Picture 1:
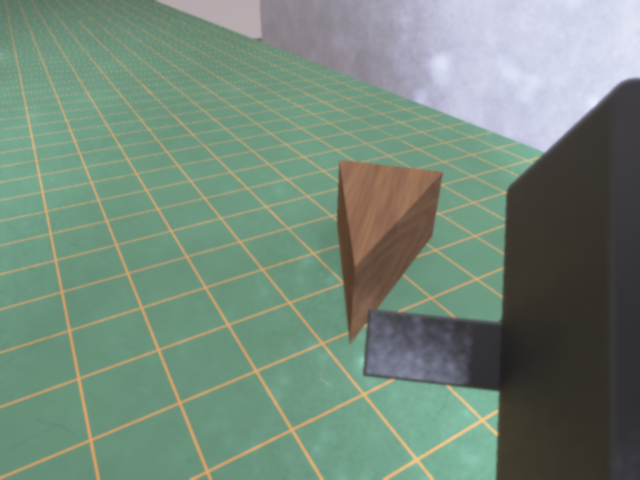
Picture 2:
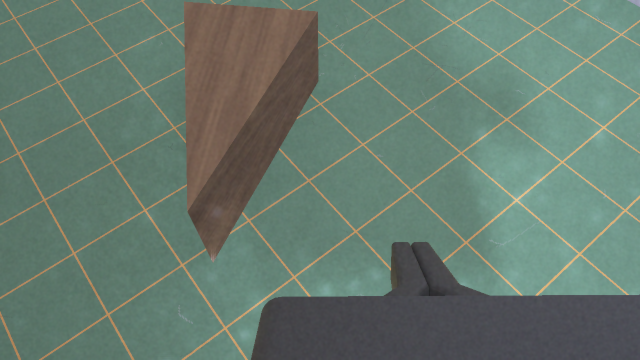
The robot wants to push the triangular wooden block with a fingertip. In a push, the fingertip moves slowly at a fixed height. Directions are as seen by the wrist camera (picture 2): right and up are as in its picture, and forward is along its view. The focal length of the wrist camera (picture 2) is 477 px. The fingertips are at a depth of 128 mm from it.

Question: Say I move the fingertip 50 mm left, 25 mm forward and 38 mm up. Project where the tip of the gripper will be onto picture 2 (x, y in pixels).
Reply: (239, 129)

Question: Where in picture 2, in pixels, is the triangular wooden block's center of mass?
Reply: (240, 97)

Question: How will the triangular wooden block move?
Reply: It slides, and turns clockwise by about 20° (seen from above).
